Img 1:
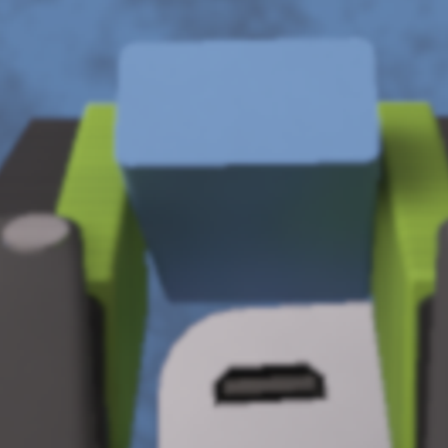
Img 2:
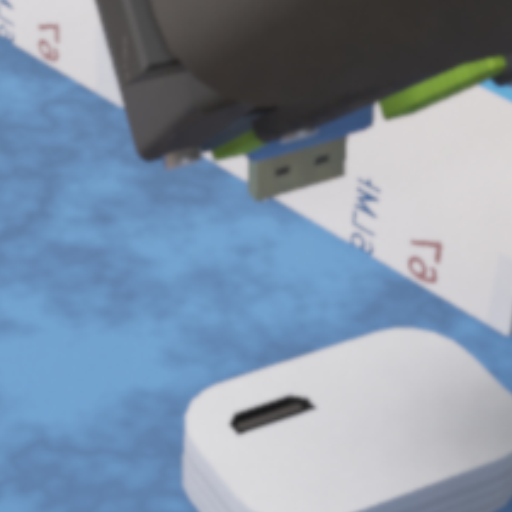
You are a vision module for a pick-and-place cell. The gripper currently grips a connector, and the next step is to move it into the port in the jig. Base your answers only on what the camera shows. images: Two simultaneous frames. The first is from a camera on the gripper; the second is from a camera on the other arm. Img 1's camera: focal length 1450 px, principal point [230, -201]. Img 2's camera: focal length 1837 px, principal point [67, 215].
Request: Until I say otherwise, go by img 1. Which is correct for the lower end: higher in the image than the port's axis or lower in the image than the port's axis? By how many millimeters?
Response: 0.0 mm

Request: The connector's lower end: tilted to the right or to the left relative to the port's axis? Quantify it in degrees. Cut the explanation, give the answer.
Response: 3 degrees right

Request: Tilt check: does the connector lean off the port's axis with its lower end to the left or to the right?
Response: right

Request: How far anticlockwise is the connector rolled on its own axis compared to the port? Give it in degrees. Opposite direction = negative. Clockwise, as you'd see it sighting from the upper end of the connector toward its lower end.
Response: -3

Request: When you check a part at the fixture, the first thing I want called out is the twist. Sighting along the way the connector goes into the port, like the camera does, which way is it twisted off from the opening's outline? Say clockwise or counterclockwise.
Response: clockwise
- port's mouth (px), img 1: [269, 383]
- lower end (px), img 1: [271, 280]
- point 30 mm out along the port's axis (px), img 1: [270, 316]
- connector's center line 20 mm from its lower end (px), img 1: [262, 213]
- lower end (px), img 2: [293, 182]
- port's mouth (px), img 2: [270, 412]
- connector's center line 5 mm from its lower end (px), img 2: [294, 152]
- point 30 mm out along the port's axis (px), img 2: [285, 256]
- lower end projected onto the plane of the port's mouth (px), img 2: [270, 412]
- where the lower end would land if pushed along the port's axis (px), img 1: [269, 383]
